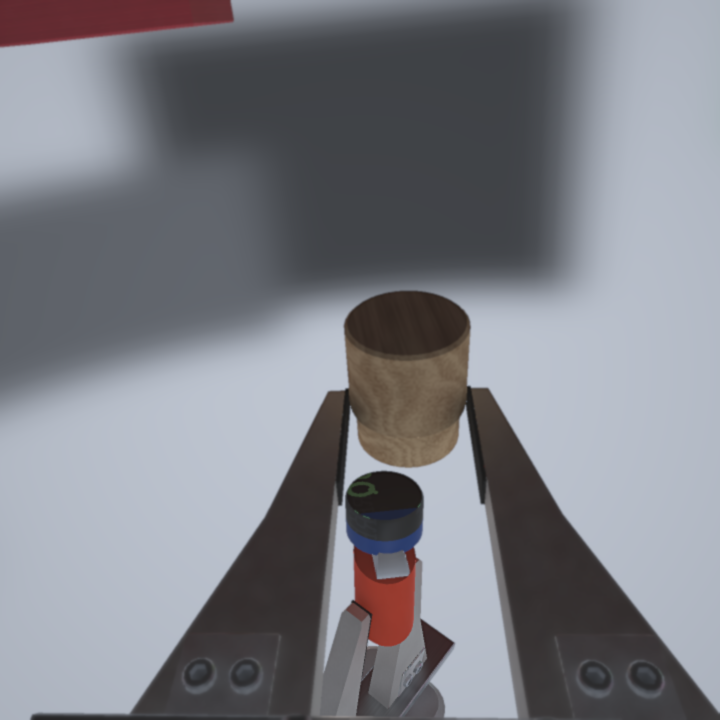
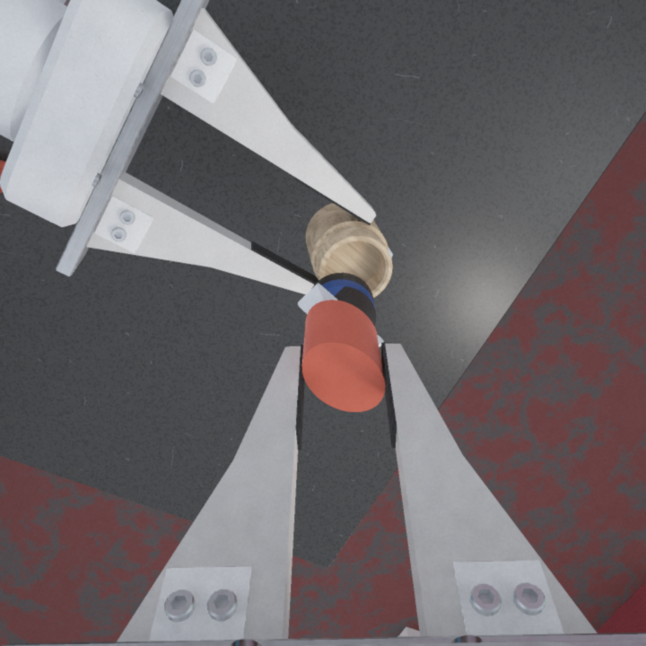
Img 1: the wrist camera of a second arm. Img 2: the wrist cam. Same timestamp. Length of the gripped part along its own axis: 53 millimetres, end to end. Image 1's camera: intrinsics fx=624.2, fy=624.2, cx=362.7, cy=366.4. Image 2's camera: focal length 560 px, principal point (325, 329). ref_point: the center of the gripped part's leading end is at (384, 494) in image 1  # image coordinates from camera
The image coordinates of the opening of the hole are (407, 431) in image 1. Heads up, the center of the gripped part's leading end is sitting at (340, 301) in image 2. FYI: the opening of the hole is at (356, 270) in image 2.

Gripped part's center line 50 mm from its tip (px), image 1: (384, 606)
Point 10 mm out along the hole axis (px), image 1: (408, 455)
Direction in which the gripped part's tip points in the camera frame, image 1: [-0.01, -0.88, -0.47]
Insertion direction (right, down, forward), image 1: [-0.05, -0.80, -0.60]
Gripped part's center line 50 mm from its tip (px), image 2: (343, 373)
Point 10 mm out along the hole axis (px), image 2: (360, 281)
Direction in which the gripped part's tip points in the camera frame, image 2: [0.01, -0.46, 0.89]
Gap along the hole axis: 20.2 mm
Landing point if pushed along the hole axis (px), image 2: (332, 278)
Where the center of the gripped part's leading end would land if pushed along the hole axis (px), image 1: (382, 446)
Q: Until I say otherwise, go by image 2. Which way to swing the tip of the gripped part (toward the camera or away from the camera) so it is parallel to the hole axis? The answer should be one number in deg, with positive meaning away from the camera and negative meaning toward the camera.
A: -6
